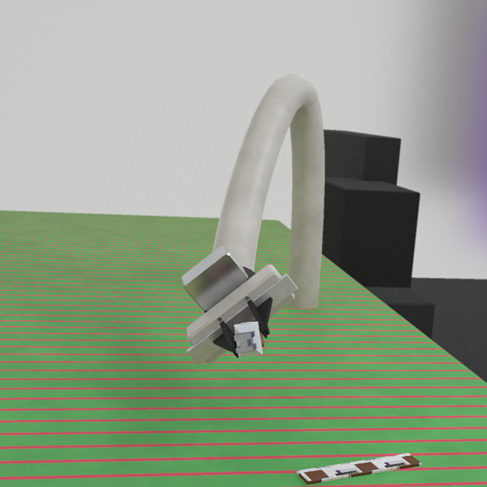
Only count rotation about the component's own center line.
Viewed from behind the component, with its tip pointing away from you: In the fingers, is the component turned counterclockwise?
yes
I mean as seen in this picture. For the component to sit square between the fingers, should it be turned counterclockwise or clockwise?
counterclockwise
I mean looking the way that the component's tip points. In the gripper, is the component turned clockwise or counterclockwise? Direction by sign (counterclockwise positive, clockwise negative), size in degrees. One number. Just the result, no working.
+29
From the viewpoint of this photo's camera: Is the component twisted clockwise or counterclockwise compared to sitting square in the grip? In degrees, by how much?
29 degrees clockwise
